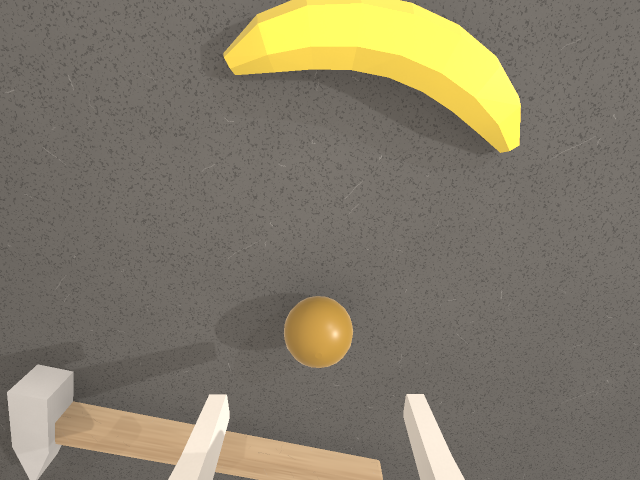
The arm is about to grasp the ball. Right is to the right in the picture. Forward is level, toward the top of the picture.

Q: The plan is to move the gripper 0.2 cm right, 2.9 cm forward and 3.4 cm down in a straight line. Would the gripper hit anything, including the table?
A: No
